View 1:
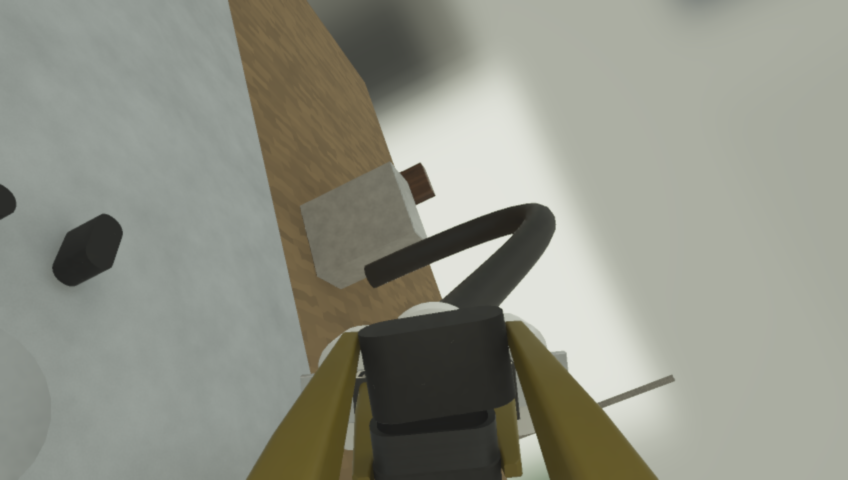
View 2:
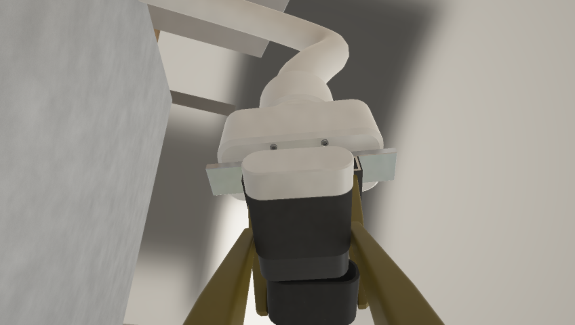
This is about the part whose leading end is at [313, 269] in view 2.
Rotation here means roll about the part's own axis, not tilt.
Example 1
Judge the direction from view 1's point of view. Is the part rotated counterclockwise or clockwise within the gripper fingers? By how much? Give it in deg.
Clockwise, 0.5 degrees
